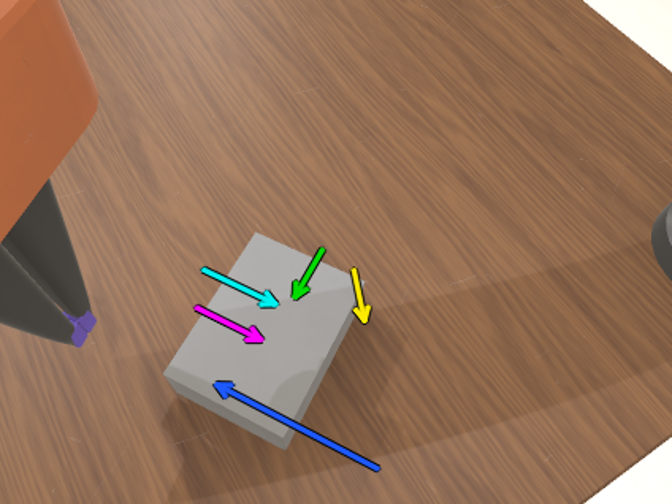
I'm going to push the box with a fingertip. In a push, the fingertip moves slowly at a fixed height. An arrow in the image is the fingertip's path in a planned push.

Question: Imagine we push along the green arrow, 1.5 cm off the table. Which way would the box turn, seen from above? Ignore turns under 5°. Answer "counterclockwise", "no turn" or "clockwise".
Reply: no turn

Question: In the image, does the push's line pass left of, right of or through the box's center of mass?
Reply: Through it

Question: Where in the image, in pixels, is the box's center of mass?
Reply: (270, 337)

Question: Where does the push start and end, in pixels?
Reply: From (322, 249) to (295, 296)
